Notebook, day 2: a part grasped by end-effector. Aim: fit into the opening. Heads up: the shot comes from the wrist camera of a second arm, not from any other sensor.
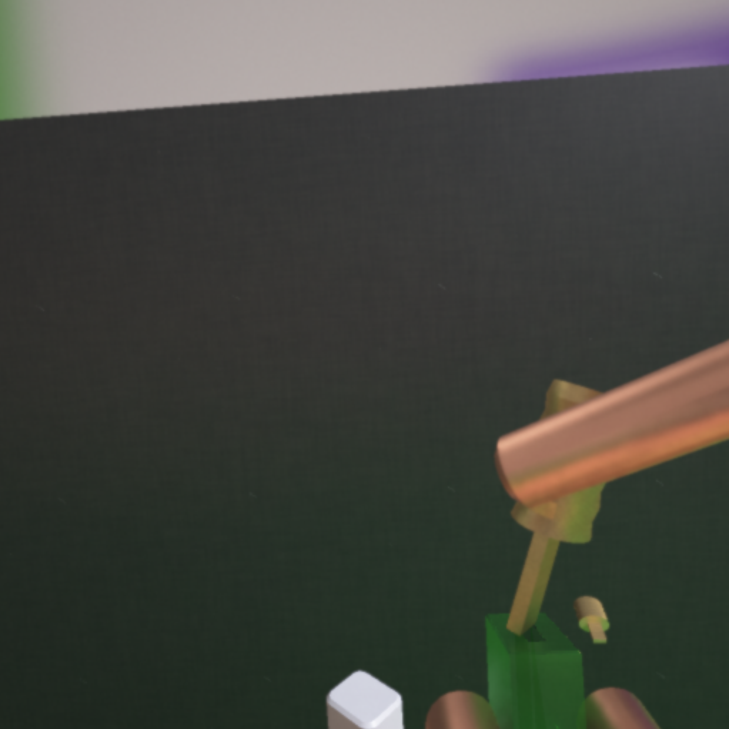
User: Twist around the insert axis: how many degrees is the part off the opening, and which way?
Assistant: 33.9°, clockwise
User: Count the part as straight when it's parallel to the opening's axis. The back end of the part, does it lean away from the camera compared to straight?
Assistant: No
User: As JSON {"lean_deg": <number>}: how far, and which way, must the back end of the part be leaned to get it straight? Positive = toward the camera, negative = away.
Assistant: {"lean_deg": -3.0}
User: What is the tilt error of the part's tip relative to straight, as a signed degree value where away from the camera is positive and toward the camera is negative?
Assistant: +3.0°
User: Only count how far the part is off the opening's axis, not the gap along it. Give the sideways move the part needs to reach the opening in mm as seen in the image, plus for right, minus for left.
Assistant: +1 mm
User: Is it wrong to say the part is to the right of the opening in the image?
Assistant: Yes
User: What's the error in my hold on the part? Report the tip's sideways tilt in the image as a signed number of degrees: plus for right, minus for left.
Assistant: -19.0°
